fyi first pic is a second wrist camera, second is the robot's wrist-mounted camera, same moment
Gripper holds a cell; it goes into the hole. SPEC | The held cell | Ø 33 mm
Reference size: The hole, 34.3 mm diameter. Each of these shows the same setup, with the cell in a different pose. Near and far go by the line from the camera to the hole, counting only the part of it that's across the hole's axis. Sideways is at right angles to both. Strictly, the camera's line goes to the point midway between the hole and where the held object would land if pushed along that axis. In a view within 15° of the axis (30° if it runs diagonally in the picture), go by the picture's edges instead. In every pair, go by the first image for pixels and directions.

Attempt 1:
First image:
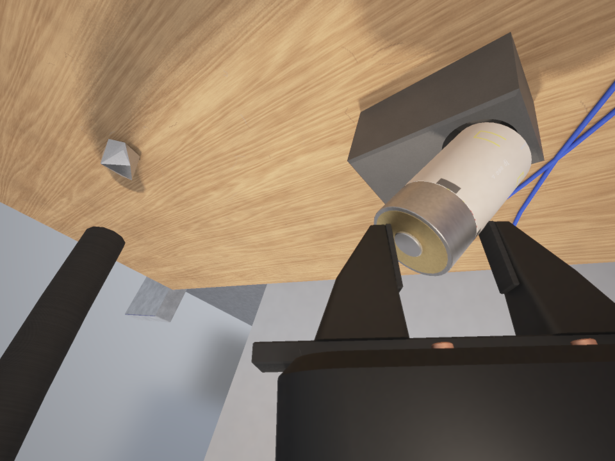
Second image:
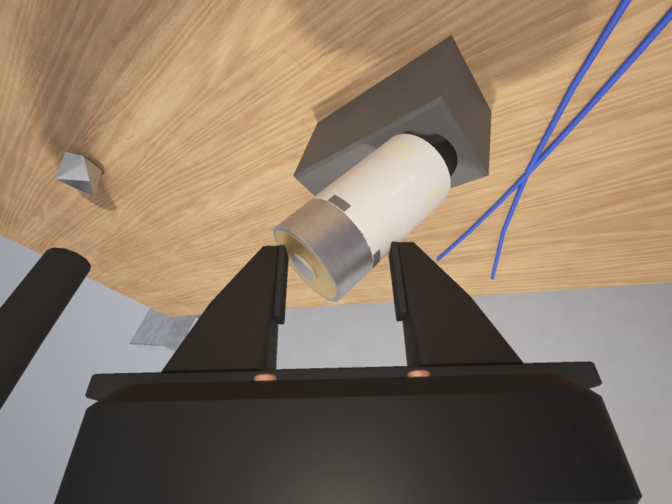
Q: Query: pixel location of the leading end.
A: (488, 156)
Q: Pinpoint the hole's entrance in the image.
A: (478, 147)
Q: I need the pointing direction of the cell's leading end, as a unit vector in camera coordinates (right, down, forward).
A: [0.70, -0.61, 0.36]

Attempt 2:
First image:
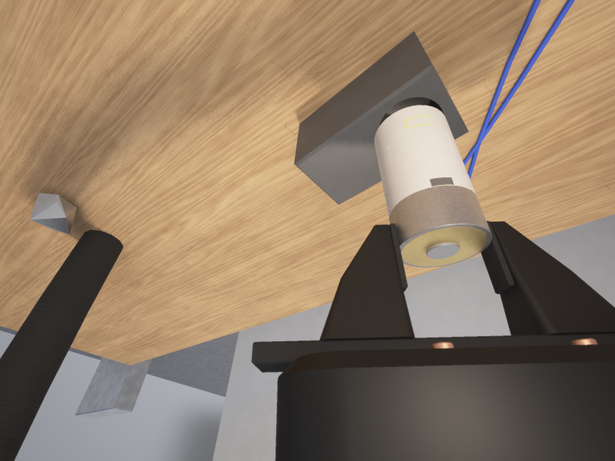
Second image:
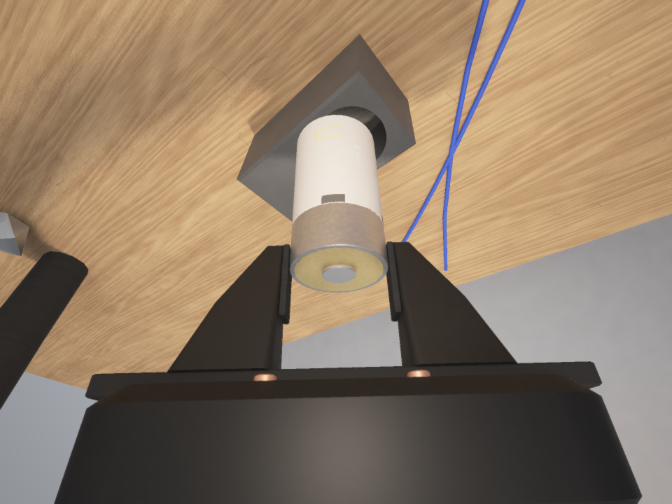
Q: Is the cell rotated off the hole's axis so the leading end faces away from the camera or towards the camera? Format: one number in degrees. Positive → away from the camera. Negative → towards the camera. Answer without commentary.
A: -10
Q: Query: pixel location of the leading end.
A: (409, 135)
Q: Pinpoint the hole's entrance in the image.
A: (410, 128)
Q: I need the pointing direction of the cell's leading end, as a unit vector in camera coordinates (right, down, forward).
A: [-0.02, -0.85, 0.53]

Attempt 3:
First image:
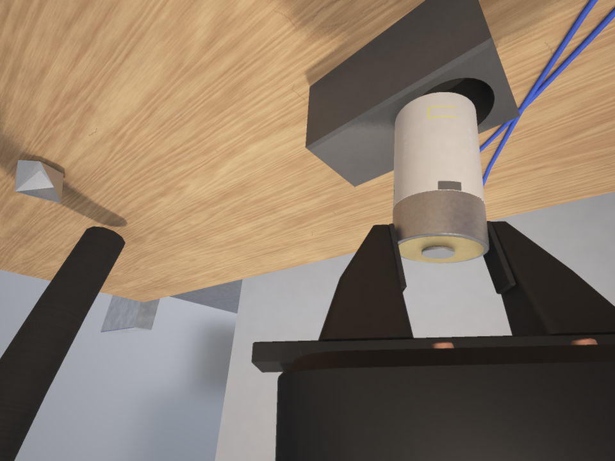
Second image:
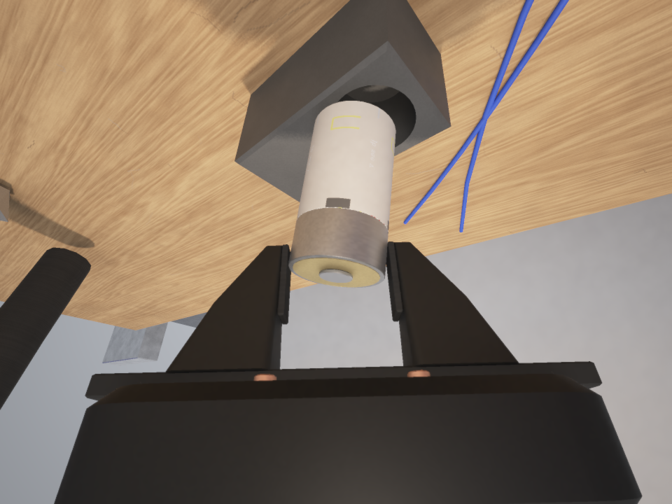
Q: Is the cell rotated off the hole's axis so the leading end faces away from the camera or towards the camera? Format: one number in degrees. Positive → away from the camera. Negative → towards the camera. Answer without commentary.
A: -3
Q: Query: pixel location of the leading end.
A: (433, 120)
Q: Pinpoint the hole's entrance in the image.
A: (450, 112)
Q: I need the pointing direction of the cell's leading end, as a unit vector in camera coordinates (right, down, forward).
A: [0.12, -0.92, 0.37]

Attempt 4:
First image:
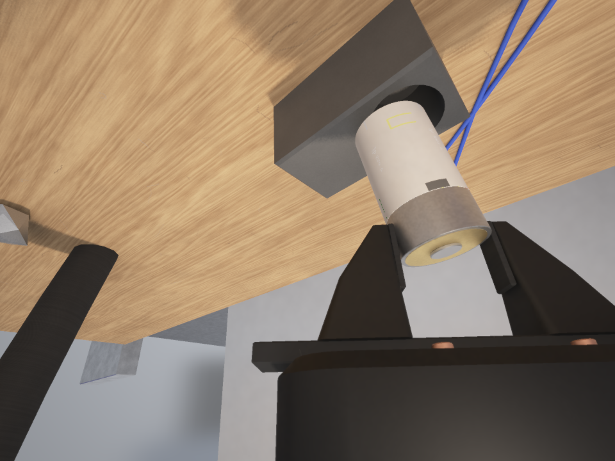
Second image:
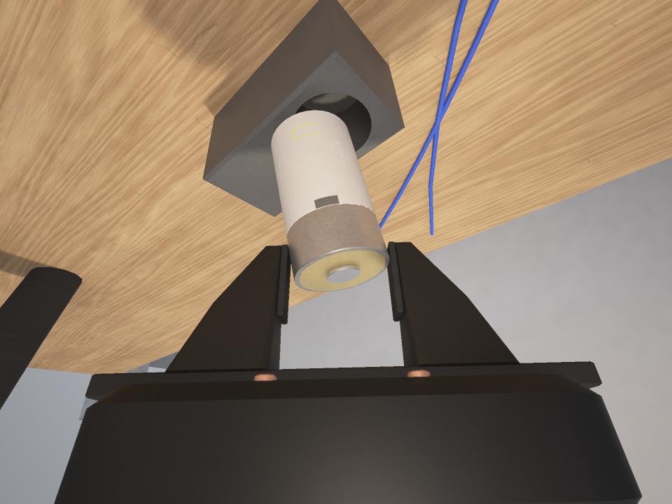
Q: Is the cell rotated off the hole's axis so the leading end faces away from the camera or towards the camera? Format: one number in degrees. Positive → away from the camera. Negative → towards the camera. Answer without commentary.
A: -7
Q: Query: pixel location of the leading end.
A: (389, 130)
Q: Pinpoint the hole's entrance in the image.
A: (406, 118)
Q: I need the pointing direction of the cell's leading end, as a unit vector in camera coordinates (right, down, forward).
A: [-0.21, -0.86, 0.46]

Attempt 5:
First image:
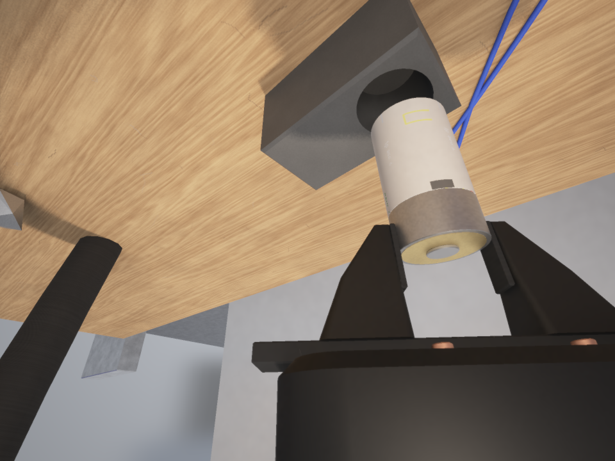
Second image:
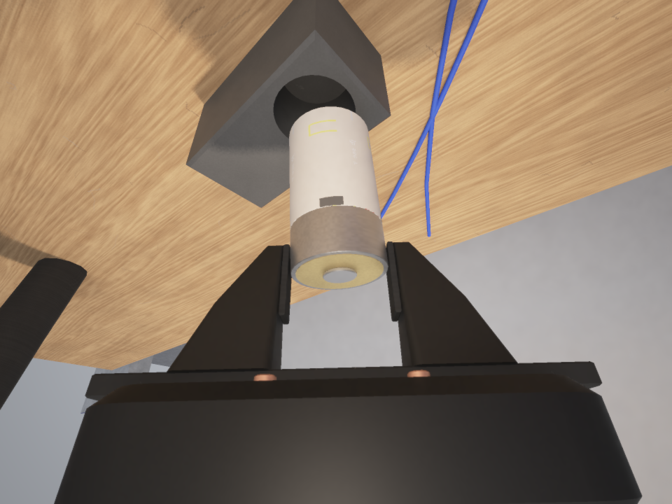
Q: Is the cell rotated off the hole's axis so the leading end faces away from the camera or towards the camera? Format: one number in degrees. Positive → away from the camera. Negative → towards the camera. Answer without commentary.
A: -6
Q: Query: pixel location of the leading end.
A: (407, 126)
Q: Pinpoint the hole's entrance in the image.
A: (394, 105)
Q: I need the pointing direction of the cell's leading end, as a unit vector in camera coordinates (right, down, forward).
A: [-0.07, -0.90, 0.44]

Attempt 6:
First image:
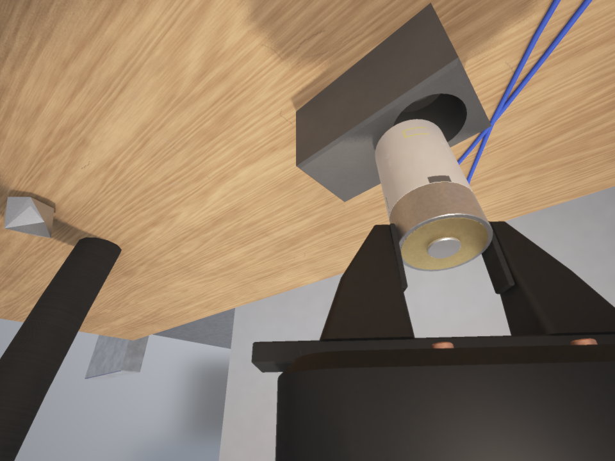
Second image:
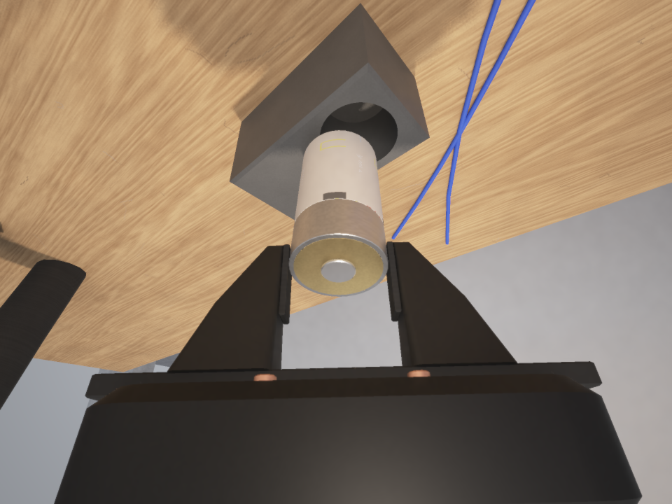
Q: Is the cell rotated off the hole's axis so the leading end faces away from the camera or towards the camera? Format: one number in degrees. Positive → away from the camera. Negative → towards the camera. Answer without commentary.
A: 9
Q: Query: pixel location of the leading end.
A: (408, 149)
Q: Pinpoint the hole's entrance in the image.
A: (428, 125)
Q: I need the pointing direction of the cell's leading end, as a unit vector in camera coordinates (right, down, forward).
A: [0.01, -0.75, 0.66]
